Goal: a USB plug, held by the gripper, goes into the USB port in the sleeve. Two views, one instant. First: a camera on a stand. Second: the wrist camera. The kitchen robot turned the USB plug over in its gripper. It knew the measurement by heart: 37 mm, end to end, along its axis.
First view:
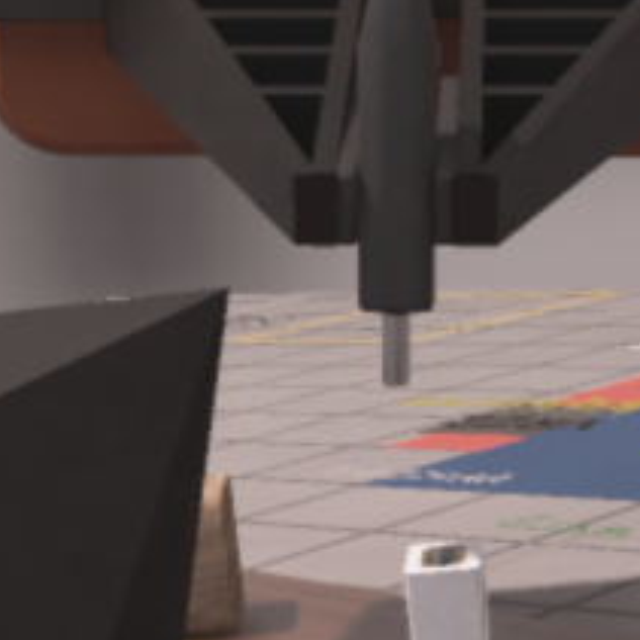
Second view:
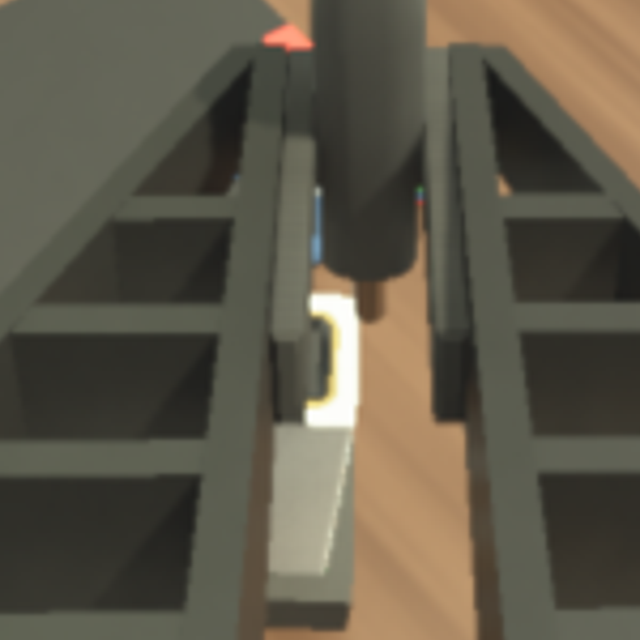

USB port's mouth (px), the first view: (443, 556)
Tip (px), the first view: (396, 381)
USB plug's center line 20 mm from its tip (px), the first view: (397, 167)
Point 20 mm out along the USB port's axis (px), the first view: (421, 344)
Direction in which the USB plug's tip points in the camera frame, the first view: [0.00, 0.99, 0.15]
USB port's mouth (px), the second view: (315, 358)
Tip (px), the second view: (369, 279)
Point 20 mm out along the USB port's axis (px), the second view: (336, 217)
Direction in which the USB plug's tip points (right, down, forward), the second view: [-0.01, 0.61, 0.79]
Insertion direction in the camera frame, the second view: [-0.12, 0.61, 0.79]
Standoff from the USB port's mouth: 16 mm
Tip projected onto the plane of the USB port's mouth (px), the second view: (348, 390)
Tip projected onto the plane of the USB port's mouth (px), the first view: (414, 552)

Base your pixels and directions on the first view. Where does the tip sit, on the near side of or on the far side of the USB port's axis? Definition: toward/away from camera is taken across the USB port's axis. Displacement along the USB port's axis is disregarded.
Far side

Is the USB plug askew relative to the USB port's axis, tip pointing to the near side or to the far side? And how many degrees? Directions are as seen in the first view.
0.5° to the far side

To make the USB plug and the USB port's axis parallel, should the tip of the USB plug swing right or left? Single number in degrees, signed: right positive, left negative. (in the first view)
6.2

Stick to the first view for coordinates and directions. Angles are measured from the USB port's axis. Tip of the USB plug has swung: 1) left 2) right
1
